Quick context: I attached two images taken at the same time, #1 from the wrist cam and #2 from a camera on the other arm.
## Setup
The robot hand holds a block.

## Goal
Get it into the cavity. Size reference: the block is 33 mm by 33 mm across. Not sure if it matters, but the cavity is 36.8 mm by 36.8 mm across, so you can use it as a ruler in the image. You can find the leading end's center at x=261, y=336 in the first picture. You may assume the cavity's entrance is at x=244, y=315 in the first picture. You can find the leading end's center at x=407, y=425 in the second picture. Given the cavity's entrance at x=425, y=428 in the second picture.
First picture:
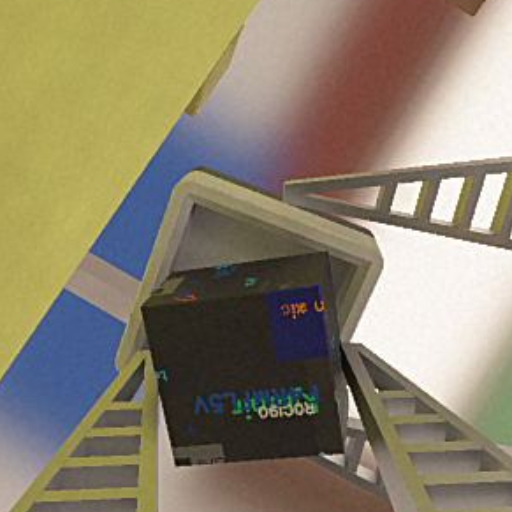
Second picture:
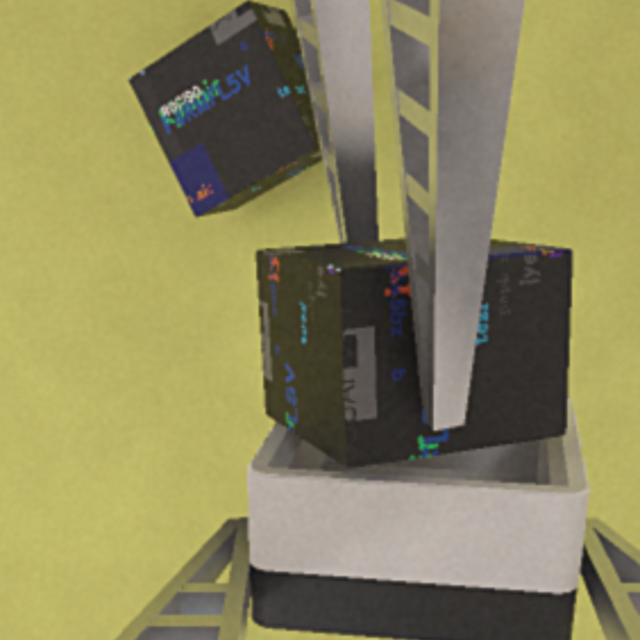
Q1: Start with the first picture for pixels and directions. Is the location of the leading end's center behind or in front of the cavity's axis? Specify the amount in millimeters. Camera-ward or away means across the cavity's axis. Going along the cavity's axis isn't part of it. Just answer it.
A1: 3.2 mm behind
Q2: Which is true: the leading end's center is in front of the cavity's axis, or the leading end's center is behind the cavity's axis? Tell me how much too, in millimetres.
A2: 3.2 mm behind
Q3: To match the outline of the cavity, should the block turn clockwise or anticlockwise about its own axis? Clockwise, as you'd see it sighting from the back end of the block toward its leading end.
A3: clockwise
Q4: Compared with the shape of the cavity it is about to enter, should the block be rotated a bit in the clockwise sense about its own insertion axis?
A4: Yes
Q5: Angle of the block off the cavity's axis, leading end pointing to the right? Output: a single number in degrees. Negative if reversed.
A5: +4.5
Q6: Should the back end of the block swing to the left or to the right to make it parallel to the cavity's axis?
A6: right
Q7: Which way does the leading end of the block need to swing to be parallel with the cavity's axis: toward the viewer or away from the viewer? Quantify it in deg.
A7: 2.8 degrees away
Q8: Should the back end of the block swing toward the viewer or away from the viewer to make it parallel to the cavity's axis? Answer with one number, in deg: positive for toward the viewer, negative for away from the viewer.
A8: +2.8
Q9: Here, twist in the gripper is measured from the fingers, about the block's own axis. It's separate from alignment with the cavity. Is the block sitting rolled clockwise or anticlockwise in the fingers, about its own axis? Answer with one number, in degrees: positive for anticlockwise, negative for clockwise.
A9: +9.2
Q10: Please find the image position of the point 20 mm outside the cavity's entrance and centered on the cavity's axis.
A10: x=237, y=345
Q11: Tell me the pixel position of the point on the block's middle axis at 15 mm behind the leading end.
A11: x=250, y=362
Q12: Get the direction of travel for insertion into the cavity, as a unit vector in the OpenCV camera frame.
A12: [0.11, -0.32, 0.94]
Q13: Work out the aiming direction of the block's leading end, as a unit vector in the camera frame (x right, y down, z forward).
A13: [0.20, -0.35, 0.92]
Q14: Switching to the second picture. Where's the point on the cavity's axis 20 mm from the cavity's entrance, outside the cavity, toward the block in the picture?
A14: x=431, y=295
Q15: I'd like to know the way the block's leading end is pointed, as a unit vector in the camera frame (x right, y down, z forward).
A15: [0.04, 0.94, 0.34]
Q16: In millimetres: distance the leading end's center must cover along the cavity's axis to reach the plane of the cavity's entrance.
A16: 1.9 mm
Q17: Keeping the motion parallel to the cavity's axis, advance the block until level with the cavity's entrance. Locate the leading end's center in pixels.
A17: x=406, y=437
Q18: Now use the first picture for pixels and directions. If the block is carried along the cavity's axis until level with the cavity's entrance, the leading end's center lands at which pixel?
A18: x=261, y=333
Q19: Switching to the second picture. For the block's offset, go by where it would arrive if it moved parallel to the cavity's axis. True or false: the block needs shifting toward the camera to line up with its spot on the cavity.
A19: False
